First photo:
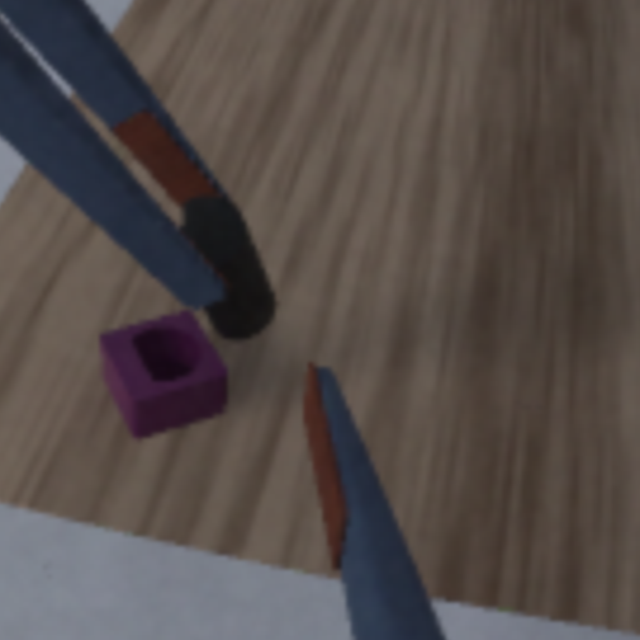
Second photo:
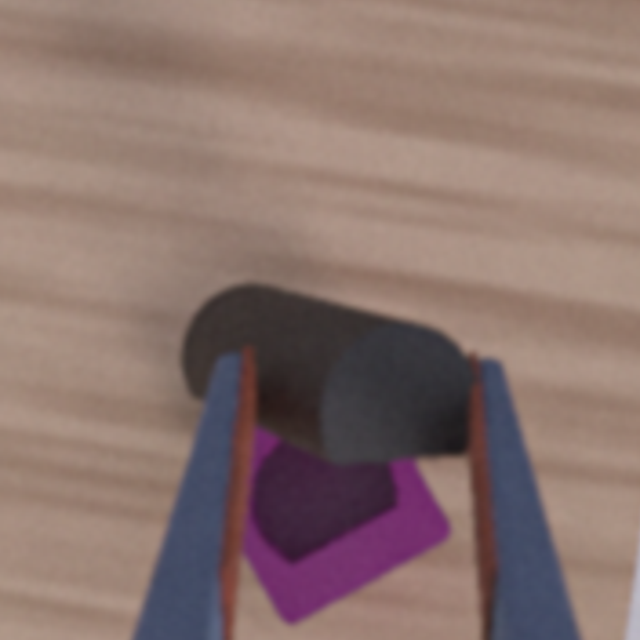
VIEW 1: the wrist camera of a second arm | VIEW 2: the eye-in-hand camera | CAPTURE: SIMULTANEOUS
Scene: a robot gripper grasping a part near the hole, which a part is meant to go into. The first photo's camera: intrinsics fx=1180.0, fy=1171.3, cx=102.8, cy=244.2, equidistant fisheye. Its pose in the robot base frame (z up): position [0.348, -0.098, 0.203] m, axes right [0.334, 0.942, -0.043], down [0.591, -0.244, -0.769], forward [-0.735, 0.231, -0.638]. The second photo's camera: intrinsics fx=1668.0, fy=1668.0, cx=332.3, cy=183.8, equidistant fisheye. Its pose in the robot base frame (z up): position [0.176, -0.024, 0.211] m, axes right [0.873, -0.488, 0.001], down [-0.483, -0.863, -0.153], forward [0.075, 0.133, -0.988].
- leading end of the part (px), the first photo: (239, 306)
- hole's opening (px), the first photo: (162, 353)
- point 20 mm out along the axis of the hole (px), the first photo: (162, 288)
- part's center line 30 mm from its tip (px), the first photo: (212, 249)
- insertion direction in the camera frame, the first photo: [0.04, 0.77, 0.64]
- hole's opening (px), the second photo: (323, 498)
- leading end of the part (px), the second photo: (249, 355)
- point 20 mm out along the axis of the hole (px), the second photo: (322, 504)
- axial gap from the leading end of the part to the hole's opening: 0.0088 m
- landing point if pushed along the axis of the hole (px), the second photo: (253, 358)
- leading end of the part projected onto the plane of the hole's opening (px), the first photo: (238, 334)
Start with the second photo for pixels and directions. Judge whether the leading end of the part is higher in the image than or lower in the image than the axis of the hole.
higher
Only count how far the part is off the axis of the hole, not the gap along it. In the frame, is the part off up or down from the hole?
up
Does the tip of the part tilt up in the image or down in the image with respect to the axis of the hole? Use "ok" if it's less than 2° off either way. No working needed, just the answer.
up
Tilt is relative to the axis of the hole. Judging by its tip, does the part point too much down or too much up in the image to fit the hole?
up
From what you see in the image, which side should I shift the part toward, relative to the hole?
The right
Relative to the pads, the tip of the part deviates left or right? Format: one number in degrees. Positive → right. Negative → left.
-26
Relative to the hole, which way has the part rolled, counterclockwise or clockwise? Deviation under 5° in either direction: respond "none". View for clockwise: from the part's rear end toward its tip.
clockwise
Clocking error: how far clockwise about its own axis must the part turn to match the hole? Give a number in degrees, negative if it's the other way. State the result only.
-30
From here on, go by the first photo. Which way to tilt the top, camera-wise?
Away from the camera.
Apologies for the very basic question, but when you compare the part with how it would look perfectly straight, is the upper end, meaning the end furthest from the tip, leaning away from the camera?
No
